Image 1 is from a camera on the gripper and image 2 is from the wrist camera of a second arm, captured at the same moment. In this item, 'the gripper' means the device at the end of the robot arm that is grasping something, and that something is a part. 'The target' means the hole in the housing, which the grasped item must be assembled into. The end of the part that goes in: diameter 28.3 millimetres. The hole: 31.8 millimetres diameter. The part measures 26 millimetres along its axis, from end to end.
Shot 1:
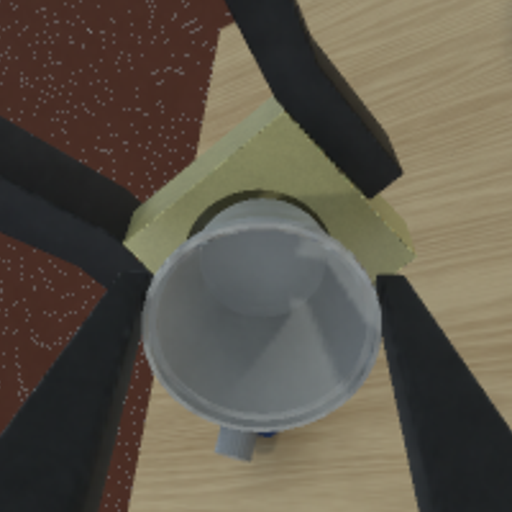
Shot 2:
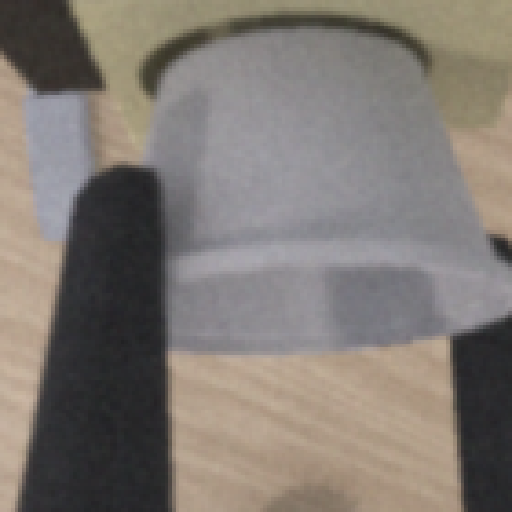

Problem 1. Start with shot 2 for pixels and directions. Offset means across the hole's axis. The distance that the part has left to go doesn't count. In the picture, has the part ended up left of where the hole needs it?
No
